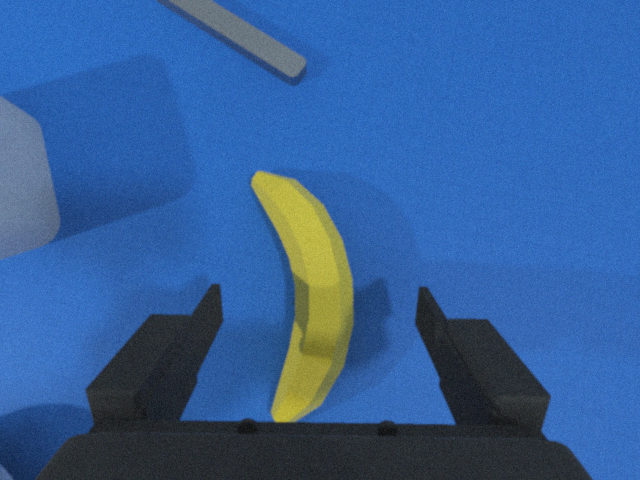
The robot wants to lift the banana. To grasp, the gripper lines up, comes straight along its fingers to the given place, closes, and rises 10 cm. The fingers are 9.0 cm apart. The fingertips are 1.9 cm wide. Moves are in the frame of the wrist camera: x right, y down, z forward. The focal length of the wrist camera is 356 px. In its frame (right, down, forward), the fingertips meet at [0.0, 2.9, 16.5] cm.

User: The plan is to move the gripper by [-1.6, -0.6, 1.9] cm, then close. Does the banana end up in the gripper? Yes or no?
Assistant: Yes

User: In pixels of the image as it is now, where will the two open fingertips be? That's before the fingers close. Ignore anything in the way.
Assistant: [200, 284] and [374, 286]

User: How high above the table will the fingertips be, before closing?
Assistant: 0.8 cm
